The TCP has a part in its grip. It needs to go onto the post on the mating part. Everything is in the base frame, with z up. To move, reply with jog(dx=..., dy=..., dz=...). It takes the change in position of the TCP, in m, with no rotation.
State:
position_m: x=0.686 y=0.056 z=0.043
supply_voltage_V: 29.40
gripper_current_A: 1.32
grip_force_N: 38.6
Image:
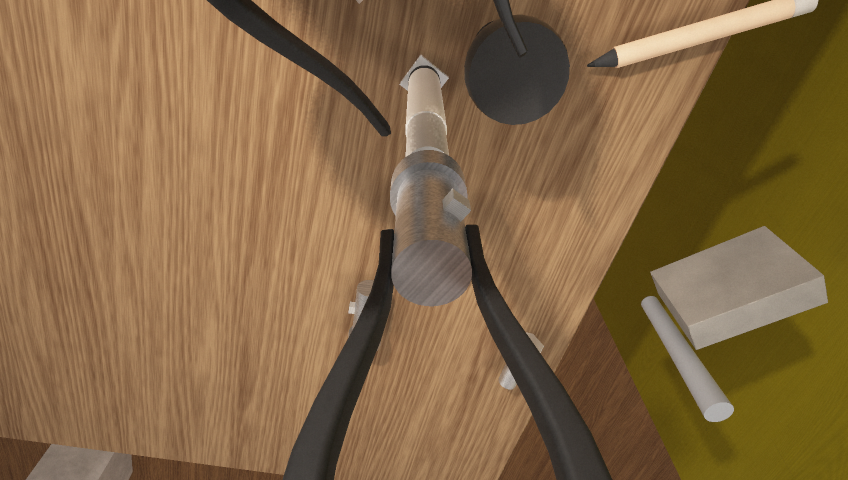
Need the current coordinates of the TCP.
x=0.686 y=0.056 z=0.043
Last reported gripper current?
1.32 A
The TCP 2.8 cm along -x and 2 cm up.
jog(dx=-0.028, dy=0.000, dz=0.020)
